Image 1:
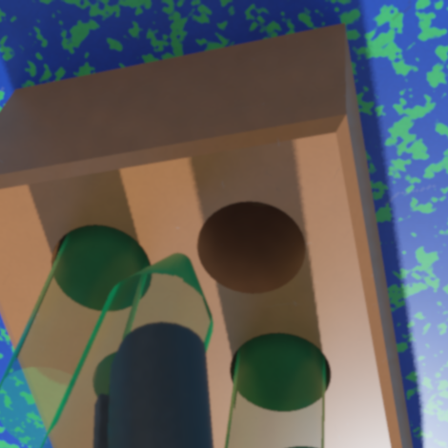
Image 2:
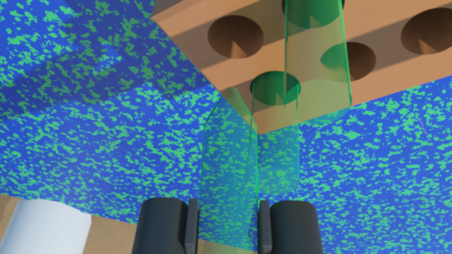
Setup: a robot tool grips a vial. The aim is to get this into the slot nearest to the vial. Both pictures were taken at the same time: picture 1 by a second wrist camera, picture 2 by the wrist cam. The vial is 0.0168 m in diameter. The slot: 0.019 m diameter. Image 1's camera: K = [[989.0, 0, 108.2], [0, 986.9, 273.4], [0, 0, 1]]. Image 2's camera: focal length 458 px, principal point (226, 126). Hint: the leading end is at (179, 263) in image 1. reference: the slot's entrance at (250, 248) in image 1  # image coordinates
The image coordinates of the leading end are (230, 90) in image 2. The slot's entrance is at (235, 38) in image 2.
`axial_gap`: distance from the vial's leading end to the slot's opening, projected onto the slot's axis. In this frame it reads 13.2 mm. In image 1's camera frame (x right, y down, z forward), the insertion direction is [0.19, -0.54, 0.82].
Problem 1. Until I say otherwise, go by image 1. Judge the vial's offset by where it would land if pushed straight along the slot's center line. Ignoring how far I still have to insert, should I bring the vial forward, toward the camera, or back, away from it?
I should bring it back.
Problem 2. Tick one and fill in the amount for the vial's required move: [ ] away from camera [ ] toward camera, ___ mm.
Away from camera, 2.7 mm
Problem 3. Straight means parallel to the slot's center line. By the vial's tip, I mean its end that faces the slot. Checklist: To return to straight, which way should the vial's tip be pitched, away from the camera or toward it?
The tip should be pitched 3° away from the camera.
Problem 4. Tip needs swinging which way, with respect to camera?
Away from the camera.
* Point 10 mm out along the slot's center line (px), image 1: (246, 279)
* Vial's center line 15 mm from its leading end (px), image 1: (159, 318)
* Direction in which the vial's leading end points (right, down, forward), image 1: [0.26, -0.56, 0.78]
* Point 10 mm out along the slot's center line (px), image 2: (233, 58)
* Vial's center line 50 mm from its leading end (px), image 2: (228, 232)
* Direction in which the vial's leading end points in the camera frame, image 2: [0.02, -0.82, 0.57]
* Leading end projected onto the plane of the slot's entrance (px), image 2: (233, 63)
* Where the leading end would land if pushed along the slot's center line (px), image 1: (189, 223)
